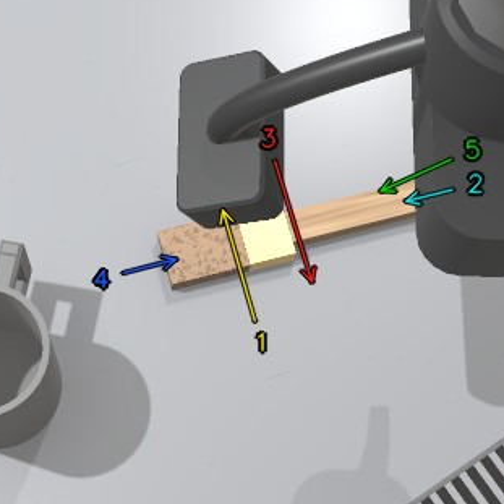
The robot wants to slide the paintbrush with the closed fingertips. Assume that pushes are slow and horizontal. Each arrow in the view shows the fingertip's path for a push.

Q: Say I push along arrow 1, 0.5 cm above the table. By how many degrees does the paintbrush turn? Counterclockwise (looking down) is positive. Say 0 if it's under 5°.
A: -32
